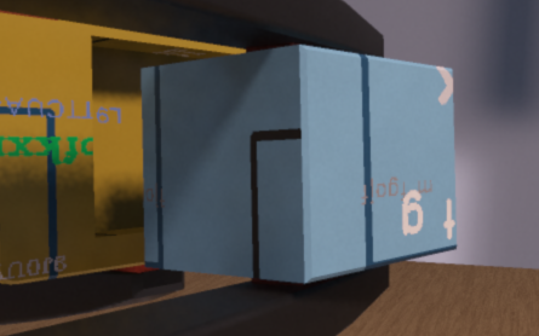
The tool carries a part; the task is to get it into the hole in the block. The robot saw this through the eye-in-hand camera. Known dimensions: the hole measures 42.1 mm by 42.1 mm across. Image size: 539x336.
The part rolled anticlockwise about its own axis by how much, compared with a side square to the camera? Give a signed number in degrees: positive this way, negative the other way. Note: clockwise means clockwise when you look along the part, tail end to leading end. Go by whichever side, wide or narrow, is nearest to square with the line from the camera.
0
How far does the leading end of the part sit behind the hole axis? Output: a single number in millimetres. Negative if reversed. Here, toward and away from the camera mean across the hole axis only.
0.8
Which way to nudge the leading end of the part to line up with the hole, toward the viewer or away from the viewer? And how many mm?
Toward, 0.8 mm
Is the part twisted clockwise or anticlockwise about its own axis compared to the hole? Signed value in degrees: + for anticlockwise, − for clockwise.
0
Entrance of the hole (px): (193, 137)
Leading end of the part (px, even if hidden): (233, 164)
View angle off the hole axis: 32°
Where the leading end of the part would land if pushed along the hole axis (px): (197, 165)
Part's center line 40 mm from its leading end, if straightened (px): (361, 161)
